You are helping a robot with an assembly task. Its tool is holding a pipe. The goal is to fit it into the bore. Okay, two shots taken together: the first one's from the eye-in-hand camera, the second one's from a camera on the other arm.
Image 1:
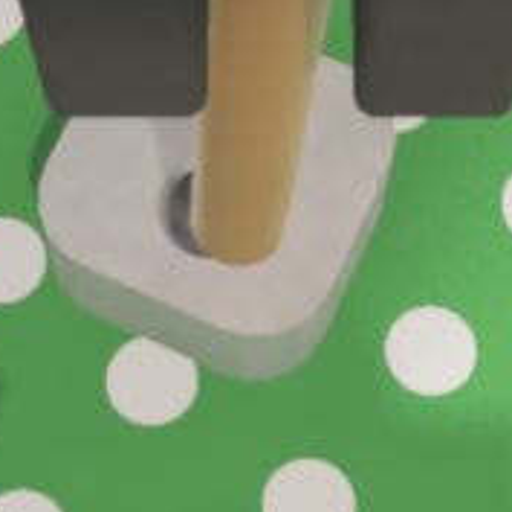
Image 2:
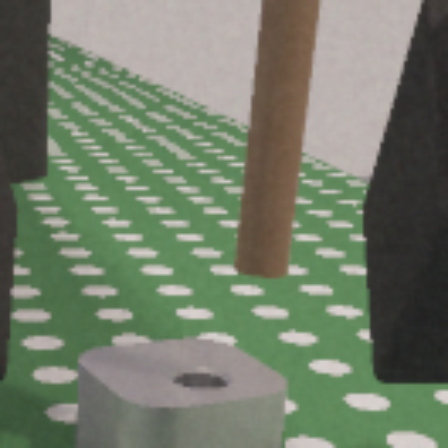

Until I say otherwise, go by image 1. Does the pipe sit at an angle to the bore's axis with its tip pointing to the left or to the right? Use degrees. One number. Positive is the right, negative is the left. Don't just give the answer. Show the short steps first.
Tip at (239, 220)
30 mm back along its center line: (253, 102)
If it were straight, that would be at (241, 102)
The difference has a component of 12.7 px to the right
At about 12.04 px/mm, that's 12.7 / 12.04 = 1.1 mm
Its top leans asin(1.1 / 30) = 2° that way, so its tip points to the left
=> -2

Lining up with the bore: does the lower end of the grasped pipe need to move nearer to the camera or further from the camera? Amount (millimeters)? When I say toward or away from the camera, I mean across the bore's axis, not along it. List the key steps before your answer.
Image 1: tip at (239, 220), bore at (211, 206)
Image 2: tip at (260, 271), bore at (200, 377)
Let g be the gap along the axis, d the offset away from image 1's camera, and s the offset to the right in image 1
s ≈ 2.8 mm
In image 1 it looks -1.4 mm out along the axis: 0.33 g + 0.94 d - 0.02 s = -1.4
In image 2 it looks 19.3 mm out along the axis: 0.94 g + 0.19 d + 0.29 s = 19.3
Solving: g = 21.5 mm, d = -9.0 mm
=> 9.0 mm further

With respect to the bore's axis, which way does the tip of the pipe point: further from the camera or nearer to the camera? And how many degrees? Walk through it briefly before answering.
If it were straight, the pipe would be seen about 19° from end-on
It's seen about 19° from end-on
Its top leans 19 - 19 = 0°
=> 0 degrees
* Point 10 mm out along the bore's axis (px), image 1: (210, 174)
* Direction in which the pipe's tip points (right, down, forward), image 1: [-0.06, 0.36, 0.93]
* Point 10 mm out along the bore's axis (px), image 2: (204, 325)
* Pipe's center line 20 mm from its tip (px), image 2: (273, 154)
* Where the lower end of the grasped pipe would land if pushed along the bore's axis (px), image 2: (249, 386)
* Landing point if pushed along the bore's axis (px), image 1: (238, 286)

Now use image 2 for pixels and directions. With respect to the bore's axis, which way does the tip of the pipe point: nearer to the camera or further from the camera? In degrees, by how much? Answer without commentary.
2 degrees nearer

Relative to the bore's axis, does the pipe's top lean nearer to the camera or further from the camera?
Further

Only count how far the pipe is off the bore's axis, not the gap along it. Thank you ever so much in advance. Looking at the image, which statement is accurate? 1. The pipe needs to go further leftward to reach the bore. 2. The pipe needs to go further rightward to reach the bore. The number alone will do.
1
